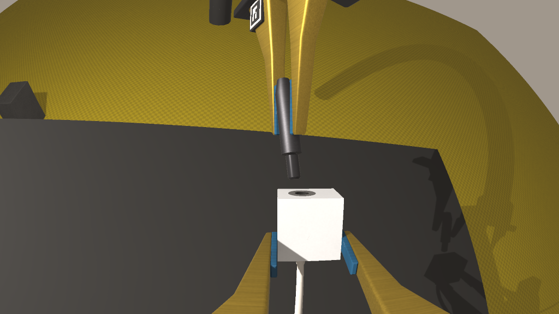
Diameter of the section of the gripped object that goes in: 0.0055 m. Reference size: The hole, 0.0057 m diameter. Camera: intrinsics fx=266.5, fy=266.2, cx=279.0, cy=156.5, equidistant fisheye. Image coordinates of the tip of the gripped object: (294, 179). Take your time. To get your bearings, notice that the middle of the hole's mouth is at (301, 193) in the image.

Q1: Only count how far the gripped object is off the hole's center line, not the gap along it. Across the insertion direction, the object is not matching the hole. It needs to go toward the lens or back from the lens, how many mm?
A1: Toward the lens, 6.3 mm.
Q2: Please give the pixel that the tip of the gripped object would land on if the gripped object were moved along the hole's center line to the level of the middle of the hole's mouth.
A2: (294, 190)
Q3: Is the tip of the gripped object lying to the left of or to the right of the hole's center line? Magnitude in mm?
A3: left, 3.1 mm
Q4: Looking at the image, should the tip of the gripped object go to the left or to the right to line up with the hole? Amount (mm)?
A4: right, 3.1 mm
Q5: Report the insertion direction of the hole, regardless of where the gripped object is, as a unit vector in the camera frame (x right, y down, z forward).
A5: [0.00, 1.00, 0.07]
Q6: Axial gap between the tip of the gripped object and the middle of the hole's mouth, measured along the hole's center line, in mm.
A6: 4.6 mm
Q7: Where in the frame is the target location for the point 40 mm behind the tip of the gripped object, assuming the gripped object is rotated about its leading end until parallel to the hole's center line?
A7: (294, 84)
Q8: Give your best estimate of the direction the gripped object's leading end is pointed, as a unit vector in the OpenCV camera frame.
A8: [0.10, 0.98, -0.15]
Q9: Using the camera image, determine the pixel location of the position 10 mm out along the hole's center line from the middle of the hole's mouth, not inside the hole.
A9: (302, 168)
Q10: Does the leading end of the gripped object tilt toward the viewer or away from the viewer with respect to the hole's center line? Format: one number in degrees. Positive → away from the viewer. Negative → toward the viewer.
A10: -12
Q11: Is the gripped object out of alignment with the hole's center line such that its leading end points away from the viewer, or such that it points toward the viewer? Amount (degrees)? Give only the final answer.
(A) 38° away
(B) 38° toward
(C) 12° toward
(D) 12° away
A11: C
